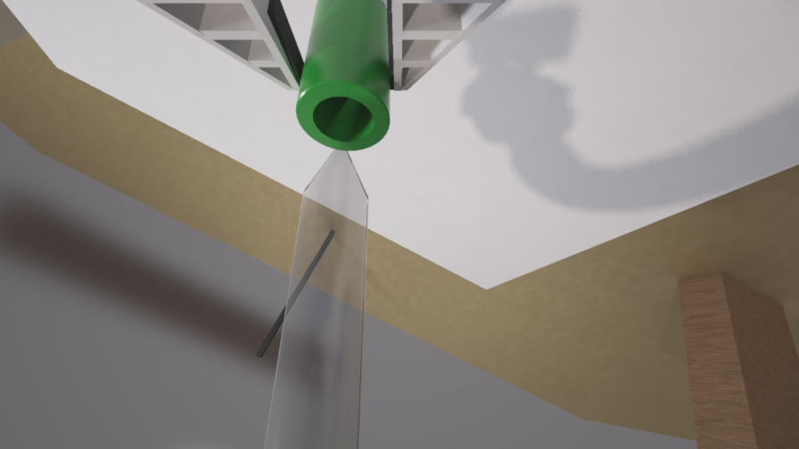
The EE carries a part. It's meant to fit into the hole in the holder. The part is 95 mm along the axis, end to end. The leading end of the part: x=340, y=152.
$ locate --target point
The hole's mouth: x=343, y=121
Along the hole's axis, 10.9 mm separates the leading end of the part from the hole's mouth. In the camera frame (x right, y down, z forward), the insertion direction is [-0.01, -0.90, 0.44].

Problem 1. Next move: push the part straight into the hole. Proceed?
Yes. It's lined up and straight, so slide it straight in.
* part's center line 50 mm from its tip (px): x=320, y=369
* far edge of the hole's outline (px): x=342, y=141
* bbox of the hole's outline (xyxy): [312, 96, 373, 142]
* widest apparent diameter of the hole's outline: 62 px
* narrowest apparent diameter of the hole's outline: 44 px
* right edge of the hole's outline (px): x=373, y=126
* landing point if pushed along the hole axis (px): x=343, y=120
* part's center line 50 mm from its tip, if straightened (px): x=320, y=369
